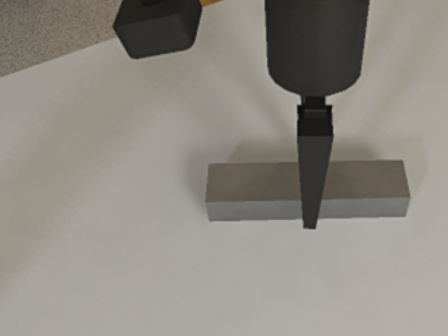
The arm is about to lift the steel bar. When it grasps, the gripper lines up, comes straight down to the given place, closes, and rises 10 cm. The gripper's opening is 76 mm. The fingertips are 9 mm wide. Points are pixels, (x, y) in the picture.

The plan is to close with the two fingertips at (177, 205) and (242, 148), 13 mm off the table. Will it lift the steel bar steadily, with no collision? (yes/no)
no
